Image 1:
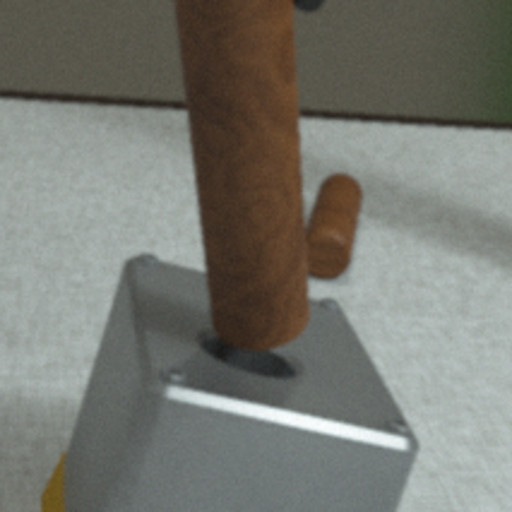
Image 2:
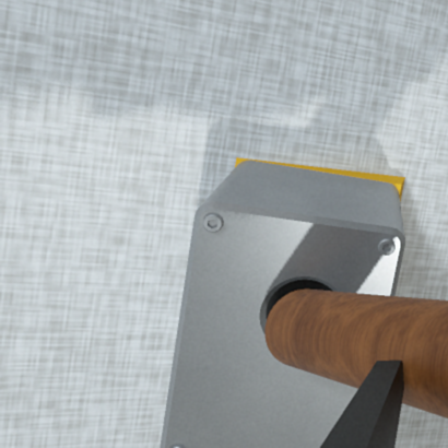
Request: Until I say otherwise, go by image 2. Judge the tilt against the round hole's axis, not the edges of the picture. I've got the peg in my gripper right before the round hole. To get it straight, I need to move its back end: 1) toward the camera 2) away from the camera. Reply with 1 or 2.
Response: 2

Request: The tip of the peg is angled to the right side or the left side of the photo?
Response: It is angled to the left side.
